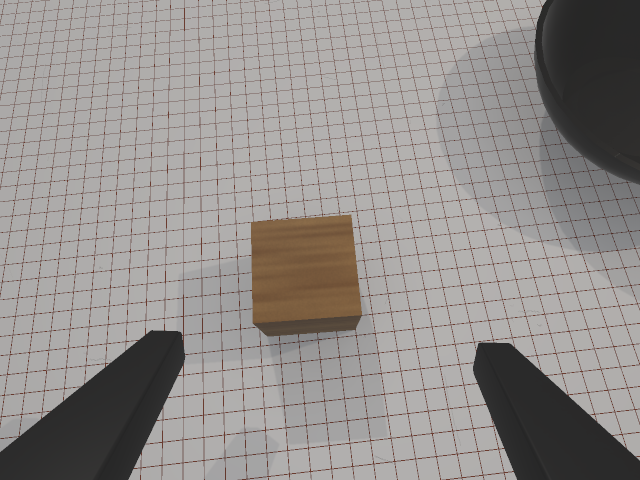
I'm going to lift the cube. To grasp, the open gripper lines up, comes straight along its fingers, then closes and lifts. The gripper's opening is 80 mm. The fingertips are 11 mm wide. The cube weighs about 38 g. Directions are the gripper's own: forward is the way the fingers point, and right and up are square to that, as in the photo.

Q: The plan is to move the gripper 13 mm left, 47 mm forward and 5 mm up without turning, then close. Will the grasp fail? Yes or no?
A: Yes
